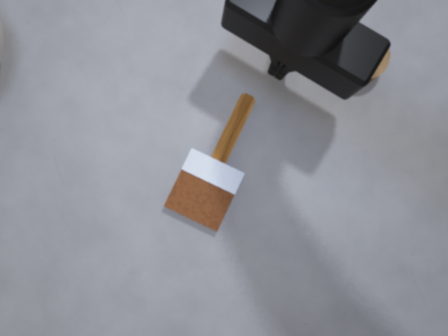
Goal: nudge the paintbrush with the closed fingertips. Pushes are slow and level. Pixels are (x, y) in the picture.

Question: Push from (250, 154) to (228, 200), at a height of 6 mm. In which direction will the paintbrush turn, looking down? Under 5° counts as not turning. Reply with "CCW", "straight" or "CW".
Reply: CW
